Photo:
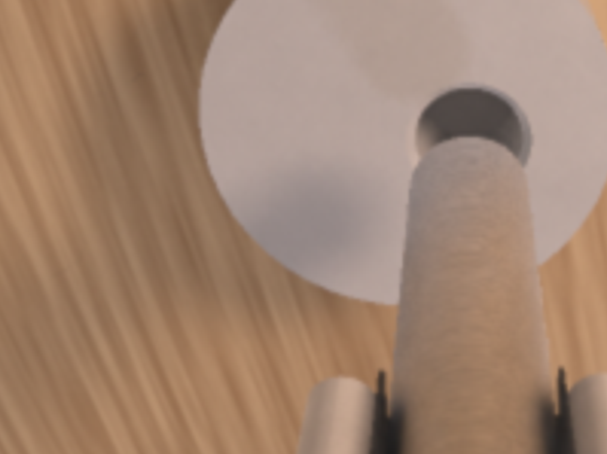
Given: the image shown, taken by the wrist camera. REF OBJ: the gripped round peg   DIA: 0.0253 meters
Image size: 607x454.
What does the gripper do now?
It's lined up and straight, so slide it straight in.
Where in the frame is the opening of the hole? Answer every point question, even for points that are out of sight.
(468, 141)
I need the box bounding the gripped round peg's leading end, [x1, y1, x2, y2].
[409, 136, 527, 243]
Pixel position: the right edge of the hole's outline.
(523, 141)
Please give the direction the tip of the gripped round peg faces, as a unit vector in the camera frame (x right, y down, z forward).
[-0.03, -0.47, 0.88]
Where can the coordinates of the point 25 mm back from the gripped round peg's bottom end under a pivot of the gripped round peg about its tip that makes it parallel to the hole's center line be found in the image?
(469, 248)
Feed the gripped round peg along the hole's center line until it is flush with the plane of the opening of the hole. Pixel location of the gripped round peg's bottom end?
(468, 140)
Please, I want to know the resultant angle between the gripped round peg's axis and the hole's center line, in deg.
0
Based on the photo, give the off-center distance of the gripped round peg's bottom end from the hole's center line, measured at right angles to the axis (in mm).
0
